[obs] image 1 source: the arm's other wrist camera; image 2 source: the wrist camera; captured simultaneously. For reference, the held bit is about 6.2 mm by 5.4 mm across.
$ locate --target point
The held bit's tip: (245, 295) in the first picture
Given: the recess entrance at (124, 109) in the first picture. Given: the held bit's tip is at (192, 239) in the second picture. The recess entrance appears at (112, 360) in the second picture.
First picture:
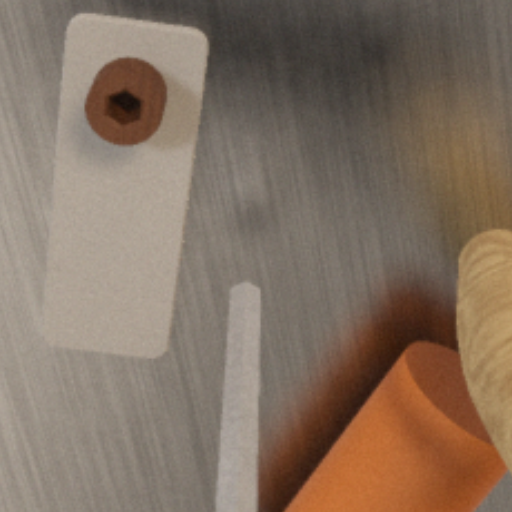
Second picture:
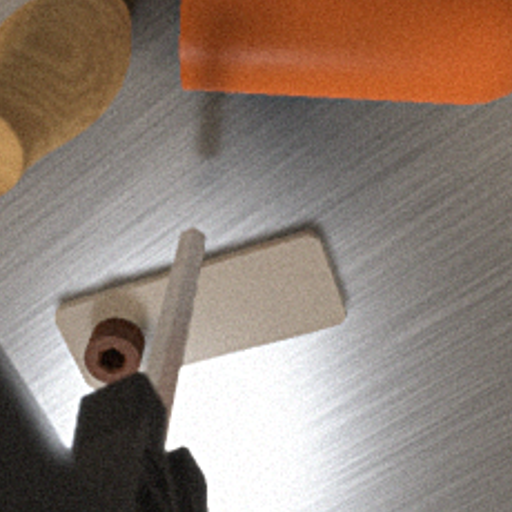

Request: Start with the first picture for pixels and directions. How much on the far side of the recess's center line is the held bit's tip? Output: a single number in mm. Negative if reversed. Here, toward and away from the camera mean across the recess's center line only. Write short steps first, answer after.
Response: The first picture: tip at (245, 295), recess at (124, 109)
The second picture: tip at (192, 239), recess at (112, 360)
Let g be the gap along the axis, d the offset away from the first picture's camera, and s the offset to the right in the first picture
s ≈ 26.2 mm
In the first picture it looks 24.7 mm out along the axis: 0.37 g + 0.91 d - 0.16 s = 24.7
In the second picture it looks -29.3 mm out along the axis: 0.58 g - 0.48 d - 0.66 s = -29.3
Solving: g = 4.2 mm, d = 30.1 mm
=> +30.1
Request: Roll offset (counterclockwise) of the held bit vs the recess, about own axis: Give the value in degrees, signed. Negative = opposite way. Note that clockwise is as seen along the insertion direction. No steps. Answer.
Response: +5
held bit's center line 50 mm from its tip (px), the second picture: (163, 373)
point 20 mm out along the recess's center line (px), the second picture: (95, 412)
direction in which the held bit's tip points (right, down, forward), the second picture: [0.09, -0.40, 0.91]
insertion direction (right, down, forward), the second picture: [0.09, -0.40, 0.91]
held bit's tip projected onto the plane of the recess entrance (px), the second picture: (194, 230)
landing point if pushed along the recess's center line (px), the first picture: (245, 283)
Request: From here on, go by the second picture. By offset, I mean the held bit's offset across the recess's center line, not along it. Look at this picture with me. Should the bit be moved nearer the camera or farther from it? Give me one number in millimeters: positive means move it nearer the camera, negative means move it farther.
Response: -38.4 mm
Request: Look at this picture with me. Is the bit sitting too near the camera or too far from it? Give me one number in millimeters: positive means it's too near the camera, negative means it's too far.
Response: +38.4 mm
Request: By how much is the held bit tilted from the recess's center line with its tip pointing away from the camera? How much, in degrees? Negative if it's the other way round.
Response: 0
